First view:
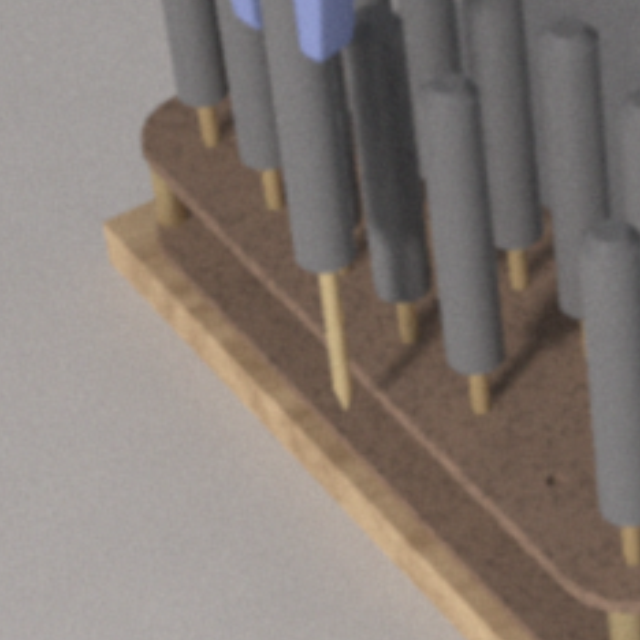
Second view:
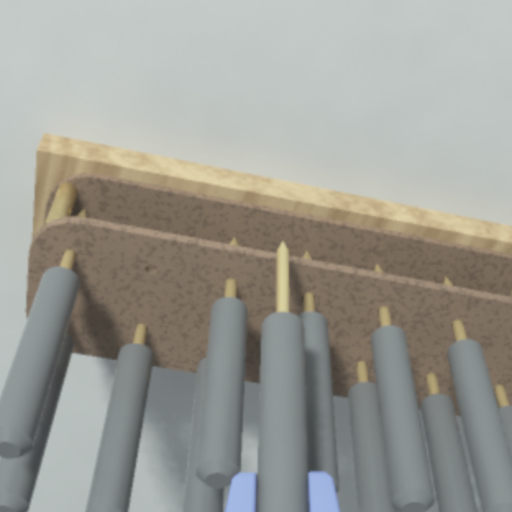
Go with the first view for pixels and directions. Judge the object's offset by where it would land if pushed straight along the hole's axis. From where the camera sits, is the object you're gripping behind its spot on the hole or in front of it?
Behind
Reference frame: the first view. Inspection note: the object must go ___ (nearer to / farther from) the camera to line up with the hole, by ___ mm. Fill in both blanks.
Nearer to, 18 mm
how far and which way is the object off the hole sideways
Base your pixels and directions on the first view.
30 mm left
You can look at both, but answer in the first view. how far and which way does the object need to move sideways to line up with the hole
30 mm right
